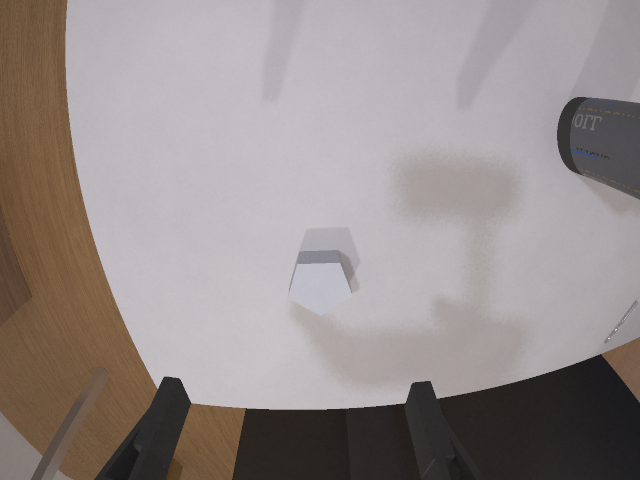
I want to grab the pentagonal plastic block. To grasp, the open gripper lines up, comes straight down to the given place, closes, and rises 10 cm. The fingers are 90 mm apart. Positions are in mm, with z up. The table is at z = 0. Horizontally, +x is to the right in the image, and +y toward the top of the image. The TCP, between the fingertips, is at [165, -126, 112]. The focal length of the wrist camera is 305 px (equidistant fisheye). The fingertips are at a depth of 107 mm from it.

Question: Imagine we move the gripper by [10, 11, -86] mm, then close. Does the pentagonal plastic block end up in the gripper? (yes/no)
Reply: no

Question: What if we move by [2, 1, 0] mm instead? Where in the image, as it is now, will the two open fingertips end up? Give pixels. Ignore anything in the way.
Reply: [189, 390] and [411, 394]

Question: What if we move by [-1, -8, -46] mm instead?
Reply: [214, 336] and [383, 337]

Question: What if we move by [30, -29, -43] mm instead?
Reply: [274, 368] and [432, 362]

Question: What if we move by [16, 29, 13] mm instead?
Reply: [195, 371] and [477, 365]
